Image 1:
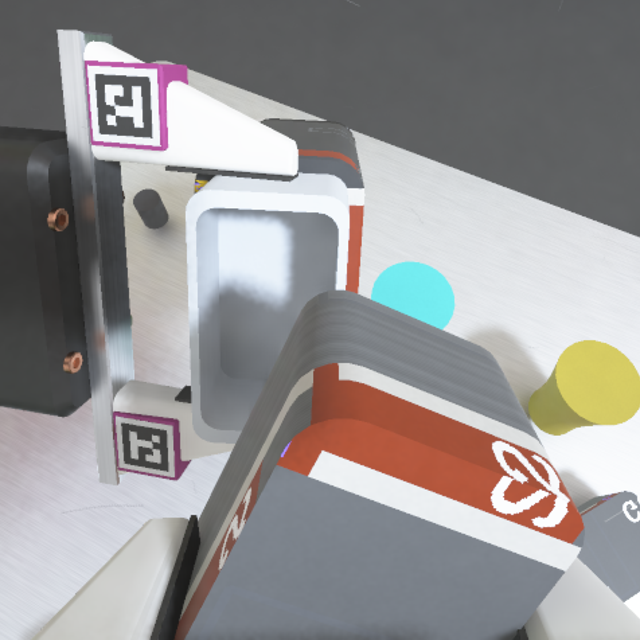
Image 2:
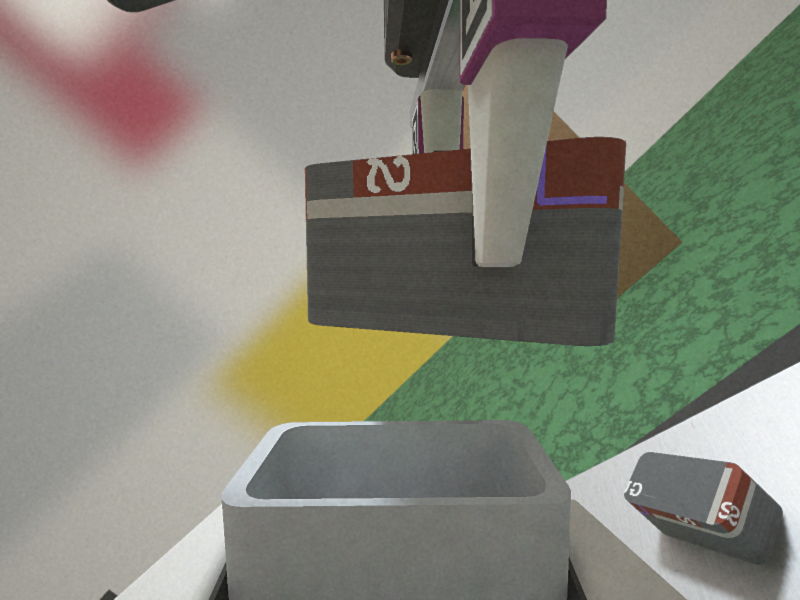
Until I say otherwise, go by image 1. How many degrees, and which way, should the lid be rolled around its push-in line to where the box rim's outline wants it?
22° counterclockwise.
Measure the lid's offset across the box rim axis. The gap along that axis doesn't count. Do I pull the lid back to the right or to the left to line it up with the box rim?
left
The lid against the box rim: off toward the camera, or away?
away
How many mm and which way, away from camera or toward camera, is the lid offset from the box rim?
12 mm away from the camera.
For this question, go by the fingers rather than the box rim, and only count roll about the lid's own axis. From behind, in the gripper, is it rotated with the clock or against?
with
